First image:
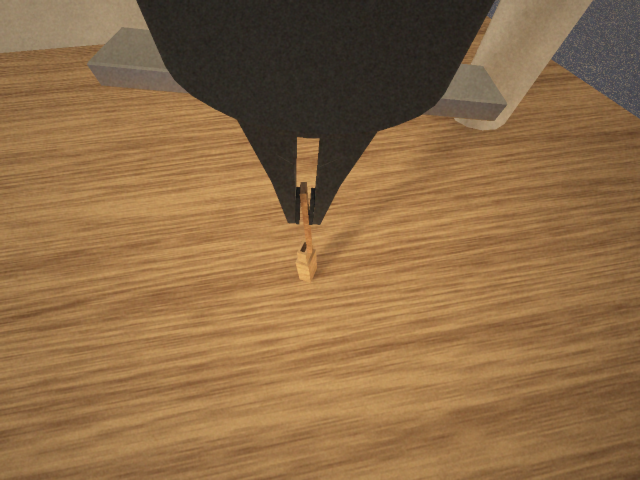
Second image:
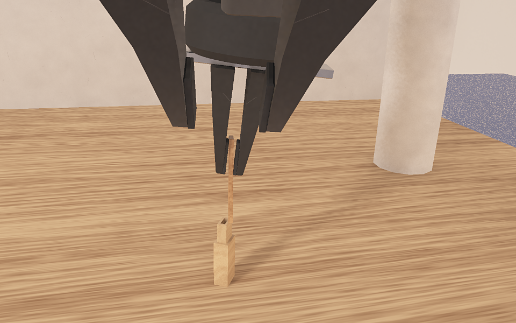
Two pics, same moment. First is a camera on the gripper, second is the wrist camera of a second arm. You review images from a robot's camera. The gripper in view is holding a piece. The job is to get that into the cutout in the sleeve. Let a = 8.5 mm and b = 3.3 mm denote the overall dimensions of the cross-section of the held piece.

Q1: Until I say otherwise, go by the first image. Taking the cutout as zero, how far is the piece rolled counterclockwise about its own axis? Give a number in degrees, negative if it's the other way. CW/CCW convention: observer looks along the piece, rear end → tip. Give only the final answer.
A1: 20

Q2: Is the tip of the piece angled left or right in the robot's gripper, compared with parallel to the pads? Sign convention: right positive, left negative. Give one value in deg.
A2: 6

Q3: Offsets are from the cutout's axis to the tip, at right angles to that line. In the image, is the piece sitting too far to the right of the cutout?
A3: Yes

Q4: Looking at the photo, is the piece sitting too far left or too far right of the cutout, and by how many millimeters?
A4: Too far right, 3.9 mm

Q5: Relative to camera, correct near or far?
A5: Far

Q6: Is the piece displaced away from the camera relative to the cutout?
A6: No

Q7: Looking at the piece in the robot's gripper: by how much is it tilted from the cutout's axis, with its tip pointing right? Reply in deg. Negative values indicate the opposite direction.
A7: 0

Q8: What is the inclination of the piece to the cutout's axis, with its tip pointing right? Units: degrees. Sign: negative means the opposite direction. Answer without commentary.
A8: 0
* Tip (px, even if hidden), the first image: (309, 248)
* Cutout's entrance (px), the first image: (304, 247)
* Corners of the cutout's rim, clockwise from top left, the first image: (304, 241), (308, 243), (304, 252), (300, 251)
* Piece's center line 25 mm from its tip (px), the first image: (307, 229)
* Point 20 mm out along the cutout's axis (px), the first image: (302, 232)
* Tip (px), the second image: (230, 220)
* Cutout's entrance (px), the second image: (224, 221)
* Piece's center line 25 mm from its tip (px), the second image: (230, 189)
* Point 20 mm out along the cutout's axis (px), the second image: (224, 196)
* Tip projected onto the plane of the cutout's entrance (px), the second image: (230, 222)
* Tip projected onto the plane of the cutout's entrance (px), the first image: (309, 248)
